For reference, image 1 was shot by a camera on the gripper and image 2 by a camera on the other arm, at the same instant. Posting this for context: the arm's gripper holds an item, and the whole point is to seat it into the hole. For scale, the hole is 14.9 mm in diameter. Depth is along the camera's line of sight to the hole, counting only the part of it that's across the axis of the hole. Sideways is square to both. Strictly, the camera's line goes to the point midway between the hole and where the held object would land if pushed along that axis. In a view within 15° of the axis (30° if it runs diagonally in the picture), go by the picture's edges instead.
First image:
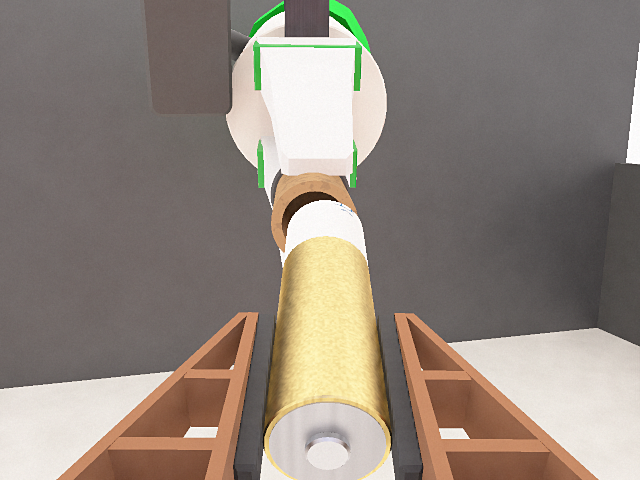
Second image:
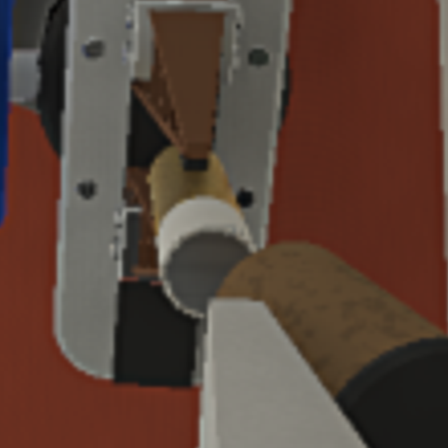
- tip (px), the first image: x=325, y=234
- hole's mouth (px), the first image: x=314, y=223
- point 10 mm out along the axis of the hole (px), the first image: x=316, y=235
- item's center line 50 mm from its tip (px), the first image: x=327, y=446
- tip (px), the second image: x=211, y=273
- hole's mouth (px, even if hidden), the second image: x=286, y=316
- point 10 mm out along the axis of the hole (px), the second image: x=257, y=289
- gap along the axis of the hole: 20 mm
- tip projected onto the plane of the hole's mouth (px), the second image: x=262, y=326
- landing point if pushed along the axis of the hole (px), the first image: x=320, y=210
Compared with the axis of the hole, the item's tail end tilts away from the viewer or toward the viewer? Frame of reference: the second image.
away
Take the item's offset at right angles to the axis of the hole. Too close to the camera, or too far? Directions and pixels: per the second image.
Too close.
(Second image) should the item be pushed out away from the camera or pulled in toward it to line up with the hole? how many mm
pushed out away from the camera, 1 mm
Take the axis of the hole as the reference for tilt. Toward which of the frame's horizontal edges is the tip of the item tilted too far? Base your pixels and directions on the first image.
Toward the top edge
